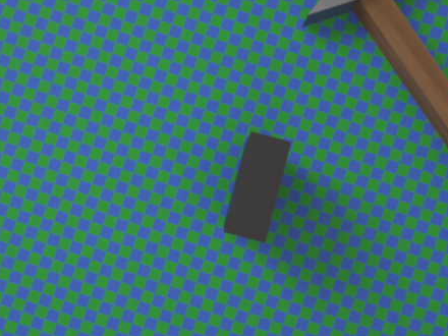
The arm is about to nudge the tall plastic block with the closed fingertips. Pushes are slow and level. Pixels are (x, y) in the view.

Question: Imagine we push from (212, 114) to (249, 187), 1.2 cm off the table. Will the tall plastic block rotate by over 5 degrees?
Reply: Yes
